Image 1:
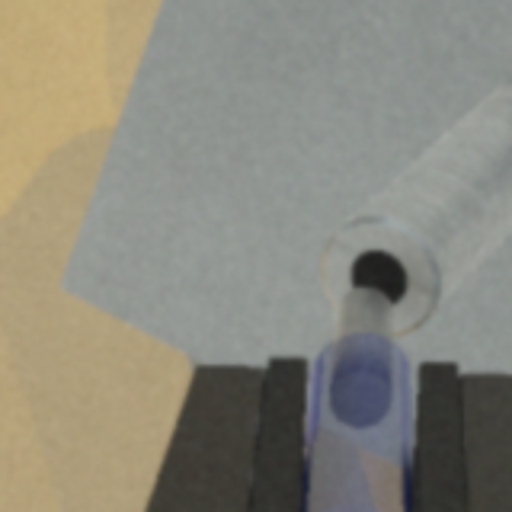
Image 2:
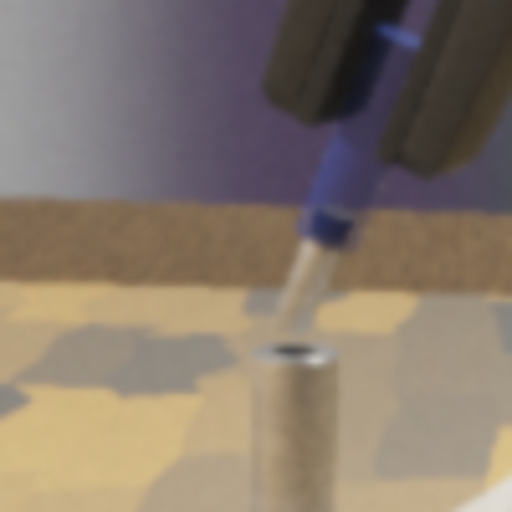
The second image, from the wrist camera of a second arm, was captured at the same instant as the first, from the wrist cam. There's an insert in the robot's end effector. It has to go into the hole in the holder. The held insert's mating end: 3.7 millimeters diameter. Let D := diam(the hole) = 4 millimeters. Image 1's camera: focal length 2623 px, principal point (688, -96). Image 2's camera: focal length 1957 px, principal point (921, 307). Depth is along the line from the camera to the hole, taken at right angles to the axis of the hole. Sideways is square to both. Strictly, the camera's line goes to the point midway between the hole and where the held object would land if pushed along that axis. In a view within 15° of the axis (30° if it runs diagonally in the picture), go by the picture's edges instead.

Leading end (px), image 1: (363, 312)
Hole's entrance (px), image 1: (379, 278)
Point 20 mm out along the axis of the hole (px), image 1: (253, 400)
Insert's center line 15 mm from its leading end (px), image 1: (360, 416)
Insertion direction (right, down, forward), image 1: [0.26, -0.22, 0.94]
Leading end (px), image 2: (290, 326)
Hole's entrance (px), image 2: (294, 350)
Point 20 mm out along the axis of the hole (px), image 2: (296, 153)
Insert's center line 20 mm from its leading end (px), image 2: (363, 147)
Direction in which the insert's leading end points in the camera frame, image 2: [-0.42, 0.88, 0.21]
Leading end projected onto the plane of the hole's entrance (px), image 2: (290, 353)
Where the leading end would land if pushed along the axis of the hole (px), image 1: (379, 297)
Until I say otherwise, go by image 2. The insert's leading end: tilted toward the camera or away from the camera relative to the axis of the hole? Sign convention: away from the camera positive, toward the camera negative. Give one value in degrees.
8.4
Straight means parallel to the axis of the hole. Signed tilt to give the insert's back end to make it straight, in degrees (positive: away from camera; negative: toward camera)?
+8.4°
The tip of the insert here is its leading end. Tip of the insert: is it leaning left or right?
Left.
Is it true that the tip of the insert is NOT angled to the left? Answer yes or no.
no
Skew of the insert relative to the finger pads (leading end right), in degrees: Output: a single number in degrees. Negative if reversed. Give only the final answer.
0.0
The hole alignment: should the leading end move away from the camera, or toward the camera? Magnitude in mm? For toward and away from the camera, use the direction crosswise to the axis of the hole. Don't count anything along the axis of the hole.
Away, 1 mm
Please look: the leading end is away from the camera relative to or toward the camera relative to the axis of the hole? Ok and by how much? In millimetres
Toward, 1 mm
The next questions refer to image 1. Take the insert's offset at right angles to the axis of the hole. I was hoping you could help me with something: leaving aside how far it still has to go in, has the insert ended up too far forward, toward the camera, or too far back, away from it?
back
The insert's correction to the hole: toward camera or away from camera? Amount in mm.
Toward camera, 1 mm.
